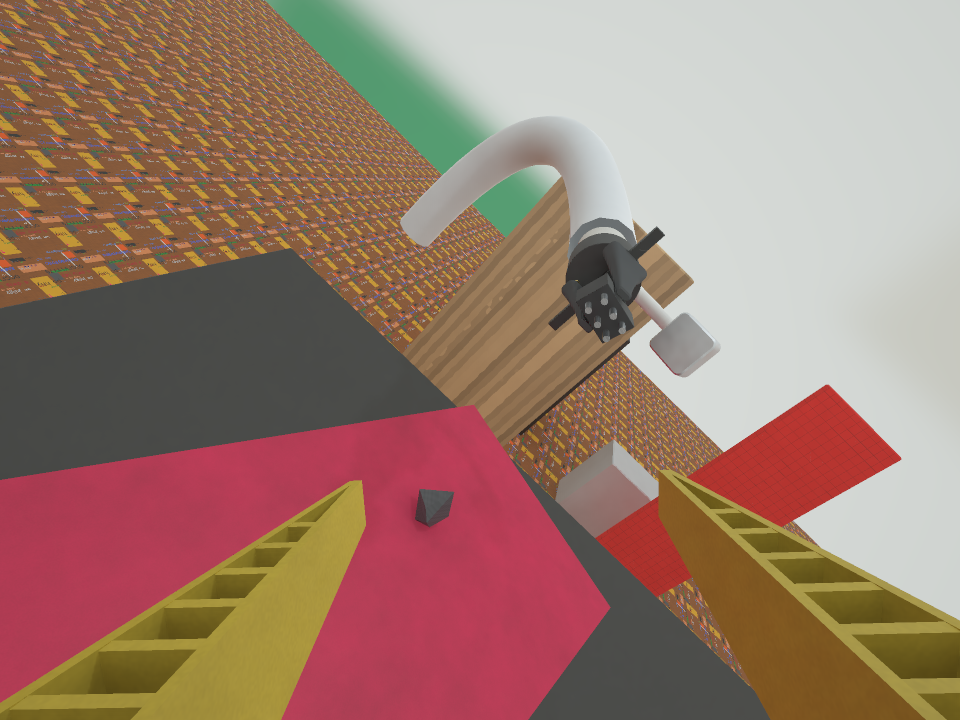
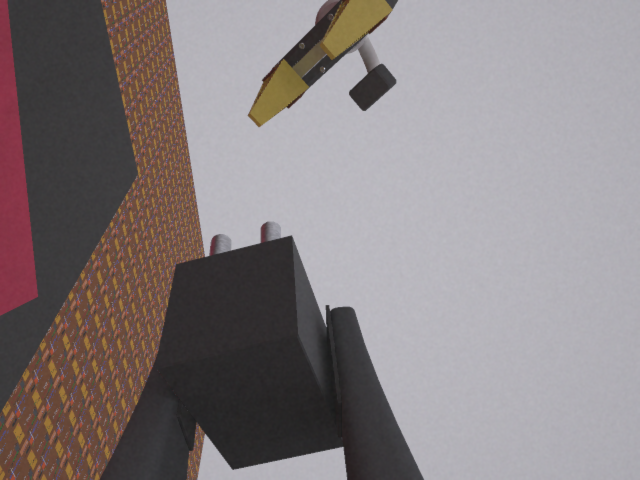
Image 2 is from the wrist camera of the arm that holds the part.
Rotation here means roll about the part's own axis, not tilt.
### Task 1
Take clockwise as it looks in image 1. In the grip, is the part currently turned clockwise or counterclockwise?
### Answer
clockwise

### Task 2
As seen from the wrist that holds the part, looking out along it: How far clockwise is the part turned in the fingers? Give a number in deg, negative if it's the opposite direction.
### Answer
-12.4

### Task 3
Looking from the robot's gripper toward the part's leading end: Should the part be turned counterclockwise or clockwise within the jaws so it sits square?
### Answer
clockwise
